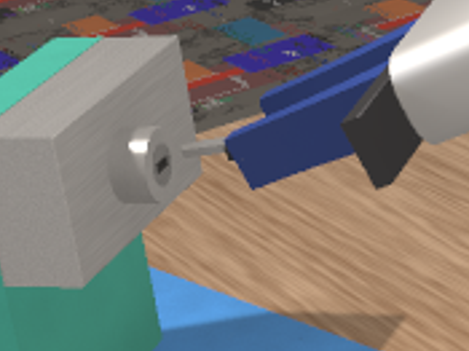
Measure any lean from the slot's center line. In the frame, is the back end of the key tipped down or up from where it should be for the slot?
up
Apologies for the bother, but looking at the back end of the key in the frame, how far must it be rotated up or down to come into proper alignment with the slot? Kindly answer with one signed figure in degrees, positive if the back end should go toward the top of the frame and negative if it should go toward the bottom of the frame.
-5°
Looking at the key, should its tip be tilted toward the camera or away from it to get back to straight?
toward
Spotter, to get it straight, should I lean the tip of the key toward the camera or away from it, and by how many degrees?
Toward the camera, 19°
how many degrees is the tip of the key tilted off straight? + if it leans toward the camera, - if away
-19°
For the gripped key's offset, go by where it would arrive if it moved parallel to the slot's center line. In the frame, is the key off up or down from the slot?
up
